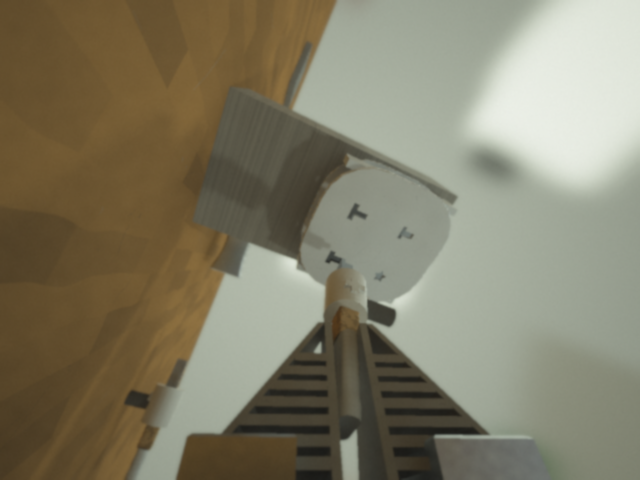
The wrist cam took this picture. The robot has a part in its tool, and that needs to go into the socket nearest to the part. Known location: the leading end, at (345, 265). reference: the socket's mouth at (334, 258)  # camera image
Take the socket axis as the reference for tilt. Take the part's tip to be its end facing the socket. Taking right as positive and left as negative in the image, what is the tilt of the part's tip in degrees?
6°
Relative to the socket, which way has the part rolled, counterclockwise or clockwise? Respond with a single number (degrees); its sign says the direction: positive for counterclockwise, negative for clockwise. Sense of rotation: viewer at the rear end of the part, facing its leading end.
3
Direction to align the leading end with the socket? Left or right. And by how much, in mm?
4.0 mm left
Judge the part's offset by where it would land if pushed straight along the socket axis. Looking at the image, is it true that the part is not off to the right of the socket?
No
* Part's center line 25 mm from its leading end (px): (345, 309)
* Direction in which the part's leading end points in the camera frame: [0.08, -0.46, 0.89]
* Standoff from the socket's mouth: 7.7 mm
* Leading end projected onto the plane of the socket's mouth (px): (343, 255)
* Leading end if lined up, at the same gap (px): (335, 268)
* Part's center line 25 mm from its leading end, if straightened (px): (353, 308)
